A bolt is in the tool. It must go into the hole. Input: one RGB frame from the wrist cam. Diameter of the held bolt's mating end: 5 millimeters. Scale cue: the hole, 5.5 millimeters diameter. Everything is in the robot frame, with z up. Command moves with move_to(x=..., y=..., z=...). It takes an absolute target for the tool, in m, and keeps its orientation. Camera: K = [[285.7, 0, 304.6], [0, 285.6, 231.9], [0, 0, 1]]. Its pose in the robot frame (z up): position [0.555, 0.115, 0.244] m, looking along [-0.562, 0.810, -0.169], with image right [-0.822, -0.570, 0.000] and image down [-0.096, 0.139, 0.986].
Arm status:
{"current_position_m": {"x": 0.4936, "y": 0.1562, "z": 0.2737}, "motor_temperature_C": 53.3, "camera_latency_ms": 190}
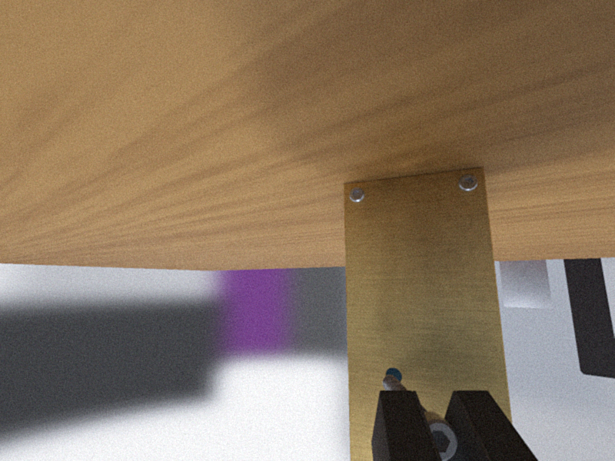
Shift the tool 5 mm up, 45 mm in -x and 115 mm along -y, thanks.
move_to(x=0.4486, y=0.0412, z=0.2787)
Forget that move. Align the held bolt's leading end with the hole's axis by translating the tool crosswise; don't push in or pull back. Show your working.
Now at {"x": 0.4936, "y": 0.1562, "z": 0.2737}
Move by {"x": -0.0002, "y": -0.0003, "z": 0.0006}
x: 0.4936 - 0.0002 = 0.4934
y: 0.1562 - 0.0003 = 0.1559
z: 0.2737 + 0.0006 = 0.2743
So: move_to(x=0.4934, y=0.1559, z=0.2743)
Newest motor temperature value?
53.3 C
